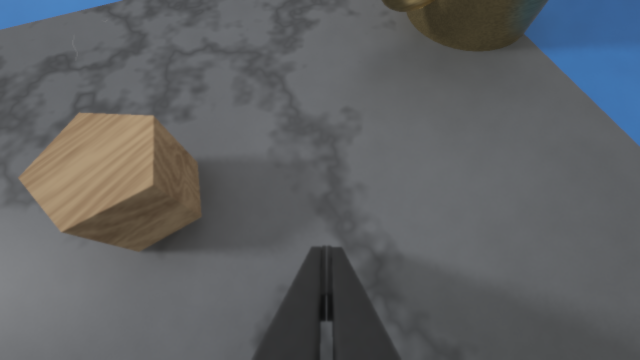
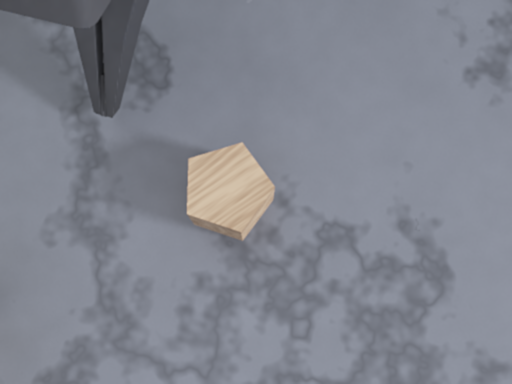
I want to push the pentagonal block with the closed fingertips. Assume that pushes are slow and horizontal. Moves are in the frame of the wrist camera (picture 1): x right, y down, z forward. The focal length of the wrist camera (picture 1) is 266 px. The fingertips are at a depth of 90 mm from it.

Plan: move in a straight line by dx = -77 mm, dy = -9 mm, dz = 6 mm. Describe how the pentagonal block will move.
It slides, and turns clockwise by about 30° (seen from above).

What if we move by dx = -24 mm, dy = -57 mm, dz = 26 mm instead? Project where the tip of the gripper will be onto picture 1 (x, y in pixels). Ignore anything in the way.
[269, 108]

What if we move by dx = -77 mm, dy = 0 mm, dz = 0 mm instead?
[97, 257]
